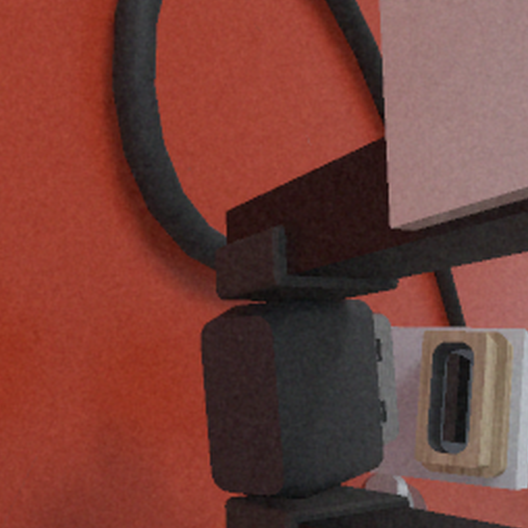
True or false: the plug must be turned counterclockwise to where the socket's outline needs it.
False
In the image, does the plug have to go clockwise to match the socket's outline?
Yes.
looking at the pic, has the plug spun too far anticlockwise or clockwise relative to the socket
anticlockwise
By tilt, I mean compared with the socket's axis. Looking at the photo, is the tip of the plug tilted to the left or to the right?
To the right.
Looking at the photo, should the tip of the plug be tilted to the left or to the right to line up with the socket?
To the left.
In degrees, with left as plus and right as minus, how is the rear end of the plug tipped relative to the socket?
+9°
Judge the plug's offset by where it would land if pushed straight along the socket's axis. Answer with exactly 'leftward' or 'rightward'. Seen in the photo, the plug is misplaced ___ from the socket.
leftward
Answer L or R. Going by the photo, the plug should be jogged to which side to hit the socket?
R
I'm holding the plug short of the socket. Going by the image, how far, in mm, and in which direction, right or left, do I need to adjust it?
5.8 mm, right
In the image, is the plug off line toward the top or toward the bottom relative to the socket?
Toward the top
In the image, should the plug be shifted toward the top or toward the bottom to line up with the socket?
Toward the bottom
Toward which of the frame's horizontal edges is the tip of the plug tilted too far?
Toward the top edge
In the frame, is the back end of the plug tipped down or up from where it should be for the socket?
down
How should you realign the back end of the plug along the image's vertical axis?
Tilt it up
